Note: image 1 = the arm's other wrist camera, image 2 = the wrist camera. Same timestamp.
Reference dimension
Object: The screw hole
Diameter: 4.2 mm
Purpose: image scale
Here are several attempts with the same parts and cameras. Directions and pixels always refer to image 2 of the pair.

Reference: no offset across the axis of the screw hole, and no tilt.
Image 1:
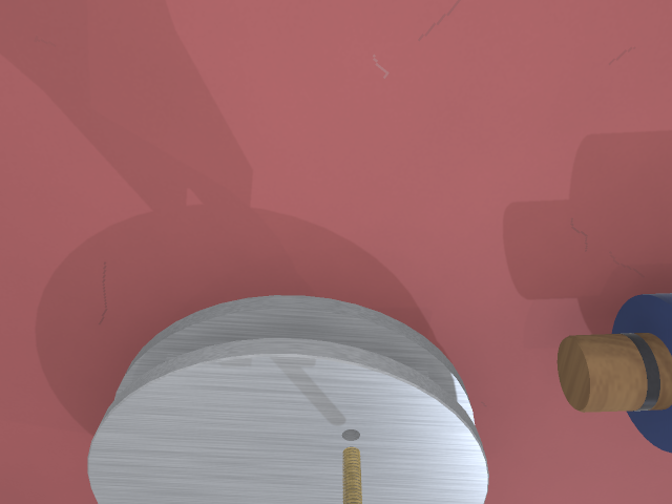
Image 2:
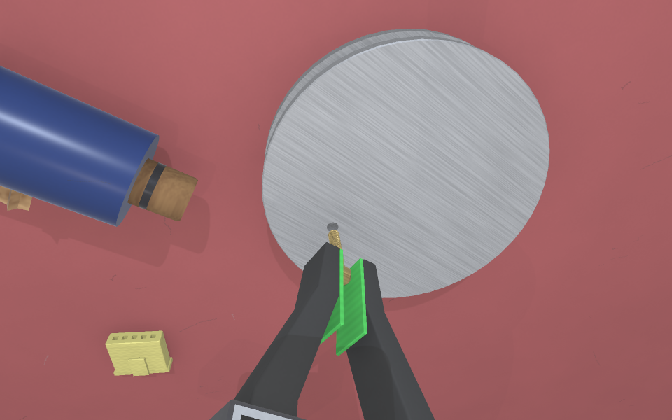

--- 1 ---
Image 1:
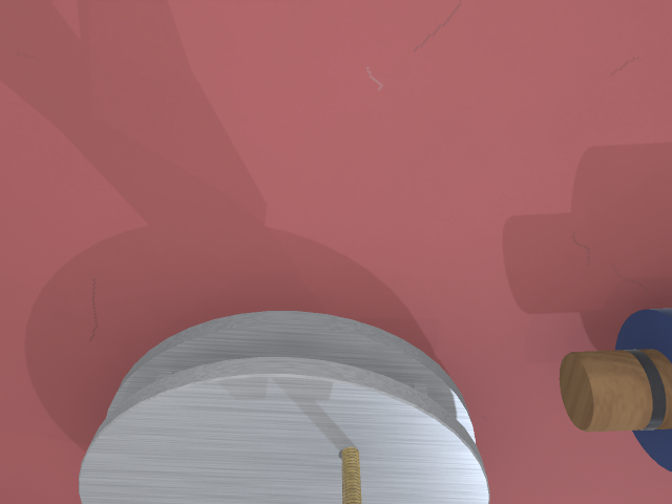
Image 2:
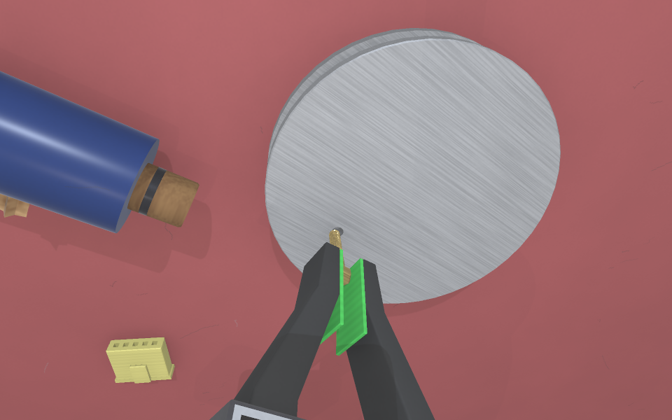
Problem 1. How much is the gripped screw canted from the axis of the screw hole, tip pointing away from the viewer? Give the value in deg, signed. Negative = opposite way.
0.2
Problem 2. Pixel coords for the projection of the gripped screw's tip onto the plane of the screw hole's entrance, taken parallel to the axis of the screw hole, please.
(334, 233)
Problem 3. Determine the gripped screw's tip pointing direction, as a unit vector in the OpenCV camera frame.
[-0.08, -0.52, 0.85]

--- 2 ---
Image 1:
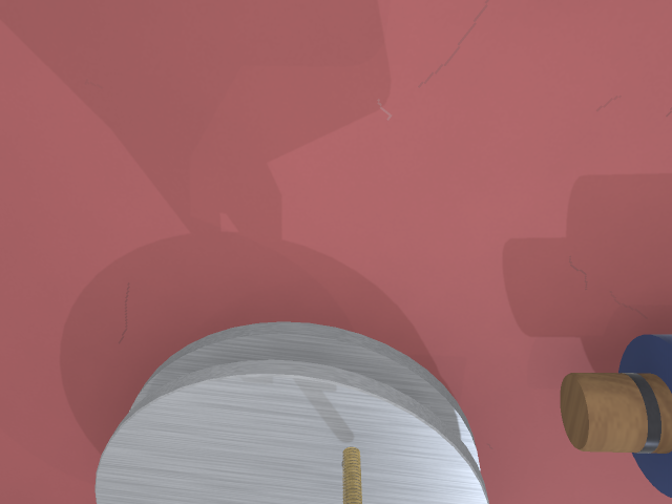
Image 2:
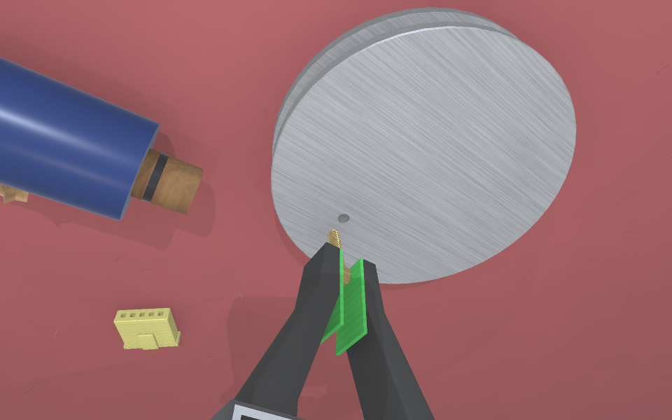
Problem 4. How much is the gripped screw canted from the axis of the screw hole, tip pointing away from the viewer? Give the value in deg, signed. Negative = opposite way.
7.5
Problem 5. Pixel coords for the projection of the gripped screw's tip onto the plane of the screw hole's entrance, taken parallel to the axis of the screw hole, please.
(333, 230)
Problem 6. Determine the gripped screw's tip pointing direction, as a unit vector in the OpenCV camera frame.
[-0.10, -0.52, 0.85]

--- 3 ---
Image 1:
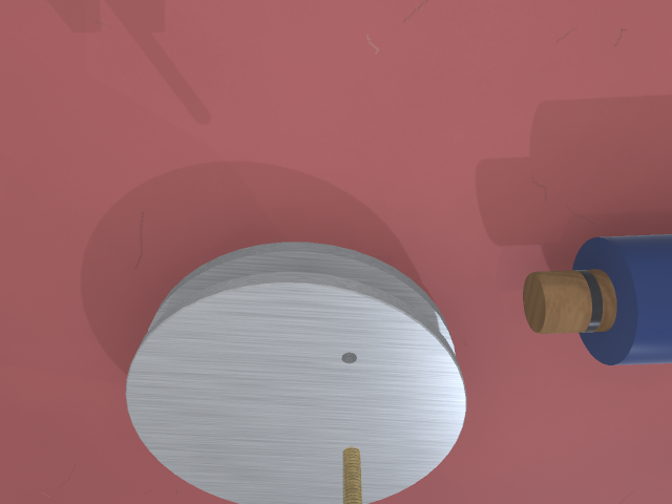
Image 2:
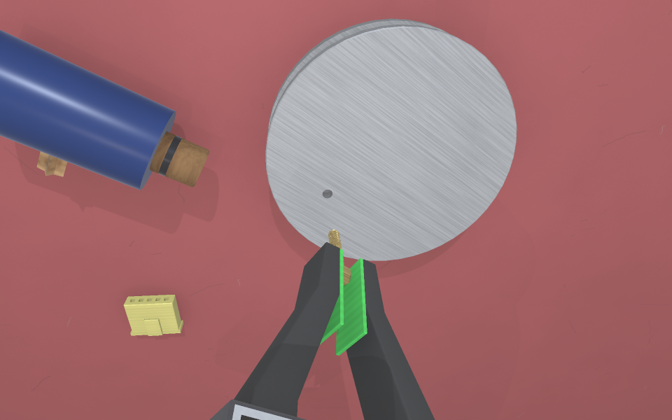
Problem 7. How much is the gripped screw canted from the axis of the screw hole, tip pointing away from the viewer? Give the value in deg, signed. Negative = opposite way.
0.0
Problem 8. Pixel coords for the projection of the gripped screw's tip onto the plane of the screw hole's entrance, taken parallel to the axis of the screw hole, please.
(327, 193)
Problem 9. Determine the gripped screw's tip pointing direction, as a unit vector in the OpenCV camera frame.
[-0.10, -0.52, 0.85]

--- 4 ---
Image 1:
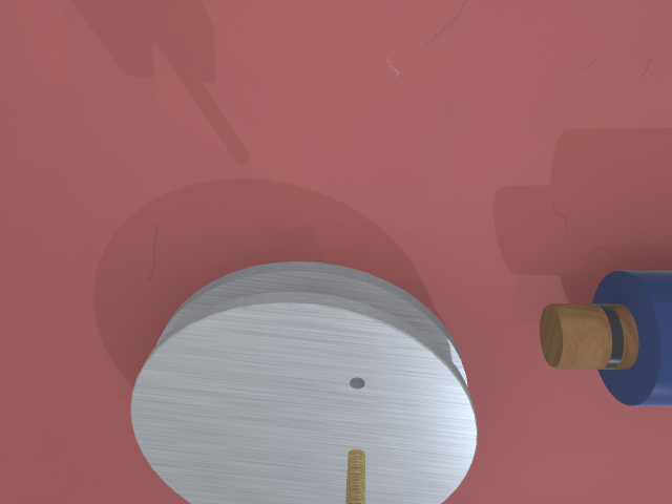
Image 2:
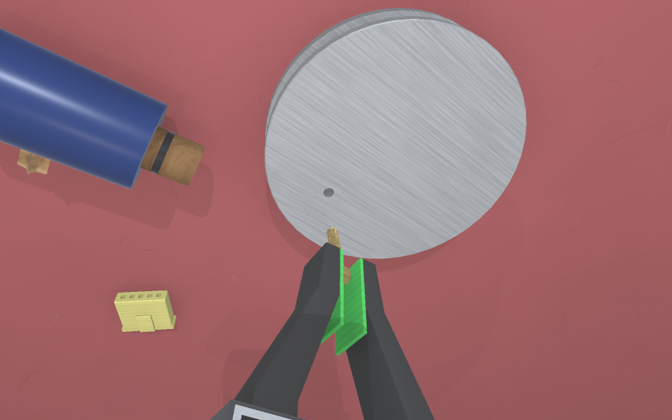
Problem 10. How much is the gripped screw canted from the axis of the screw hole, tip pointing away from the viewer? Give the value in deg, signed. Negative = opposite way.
0.0
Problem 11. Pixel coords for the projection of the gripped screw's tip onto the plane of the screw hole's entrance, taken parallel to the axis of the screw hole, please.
(325, 195)
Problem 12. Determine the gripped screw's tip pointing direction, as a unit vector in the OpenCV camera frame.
[-0.12, -0.57, 0.81]
